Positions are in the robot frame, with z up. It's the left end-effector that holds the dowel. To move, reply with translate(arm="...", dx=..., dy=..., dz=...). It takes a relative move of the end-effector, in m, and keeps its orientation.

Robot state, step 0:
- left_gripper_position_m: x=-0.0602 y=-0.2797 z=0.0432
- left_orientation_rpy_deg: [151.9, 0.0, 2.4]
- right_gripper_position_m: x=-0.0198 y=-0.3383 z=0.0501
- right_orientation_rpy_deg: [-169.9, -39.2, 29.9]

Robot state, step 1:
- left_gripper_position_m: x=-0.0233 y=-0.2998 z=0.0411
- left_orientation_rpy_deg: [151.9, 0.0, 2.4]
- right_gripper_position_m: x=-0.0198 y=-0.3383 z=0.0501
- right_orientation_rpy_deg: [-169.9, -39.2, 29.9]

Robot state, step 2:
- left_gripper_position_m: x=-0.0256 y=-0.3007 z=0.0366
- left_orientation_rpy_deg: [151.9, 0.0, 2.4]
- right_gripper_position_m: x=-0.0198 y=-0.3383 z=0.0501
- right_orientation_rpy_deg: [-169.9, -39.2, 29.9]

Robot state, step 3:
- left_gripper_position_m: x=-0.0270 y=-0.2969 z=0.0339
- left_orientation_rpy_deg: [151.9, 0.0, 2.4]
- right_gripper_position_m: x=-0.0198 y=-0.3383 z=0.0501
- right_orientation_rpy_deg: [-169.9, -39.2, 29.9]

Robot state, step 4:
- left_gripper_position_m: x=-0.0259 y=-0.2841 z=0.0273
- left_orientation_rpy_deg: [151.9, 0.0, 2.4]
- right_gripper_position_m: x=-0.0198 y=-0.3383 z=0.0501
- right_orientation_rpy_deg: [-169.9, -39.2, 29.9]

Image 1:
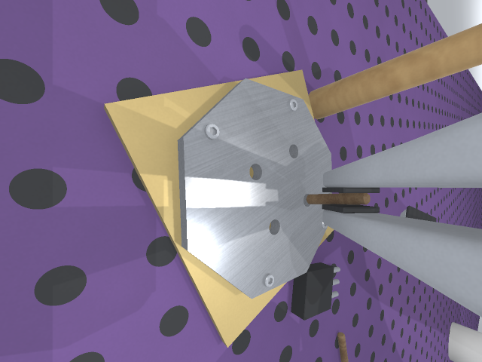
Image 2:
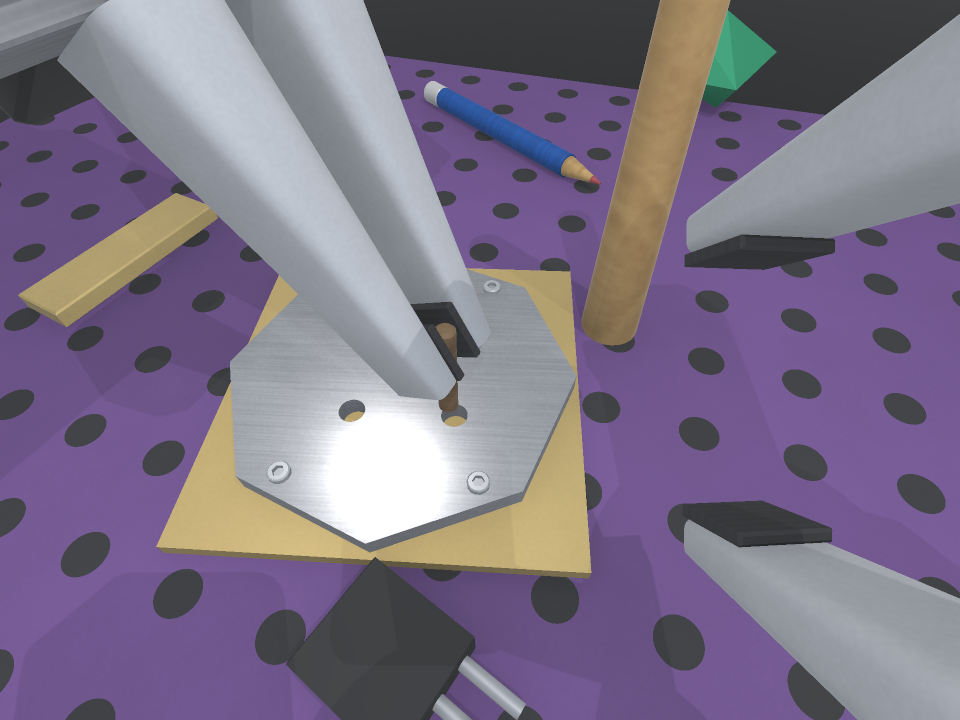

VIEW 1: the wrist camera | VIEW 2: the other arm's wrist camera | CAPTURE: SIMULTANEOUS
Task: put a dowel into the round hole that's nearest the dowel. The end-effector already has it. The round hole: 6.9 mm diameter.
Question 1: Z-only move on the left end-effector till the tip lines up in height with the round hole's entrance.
translate(arm="left", dx=0.0000, dy=0.0000, dz=-0.0018)
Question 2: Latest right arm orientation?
[-169.9, -39.2, 29.9]
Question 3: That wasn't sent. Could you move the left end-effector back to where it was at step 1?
translate(arm="left", dx=0.0026, dy=-0.0157, dz=0.0138)
